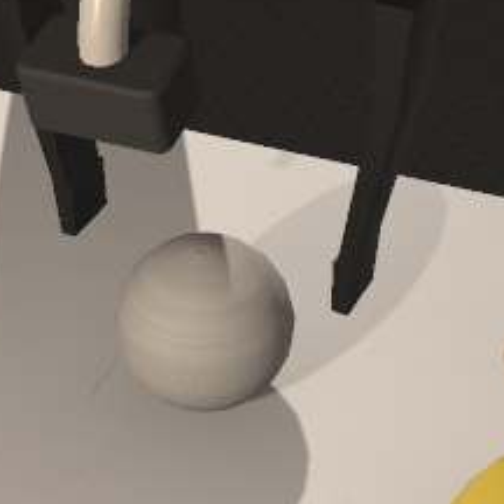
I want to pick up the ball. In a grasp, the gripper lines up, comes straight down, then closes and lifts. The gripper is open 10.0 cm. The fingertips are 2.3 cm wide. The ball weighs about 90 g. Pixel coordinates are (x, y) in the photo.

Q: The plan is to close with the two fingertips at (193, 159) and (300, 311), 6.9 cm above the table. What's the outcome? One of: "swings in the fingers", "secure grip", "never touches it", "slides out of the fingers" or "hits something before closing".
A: never touches it
